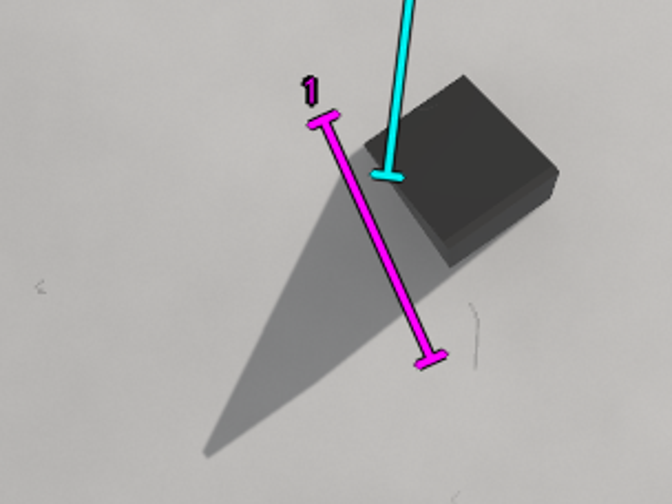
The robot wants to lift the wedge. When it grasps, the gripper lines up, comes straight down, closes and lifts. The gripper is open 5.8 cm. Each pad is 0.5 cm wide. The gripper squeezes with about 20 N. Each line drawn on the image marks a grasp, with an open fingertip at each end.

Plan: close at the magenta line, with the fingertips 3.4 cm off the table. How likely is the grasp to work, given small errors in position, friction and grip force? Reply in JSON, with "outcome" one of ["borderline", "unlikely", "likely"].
{"outcome": "unlikely"}
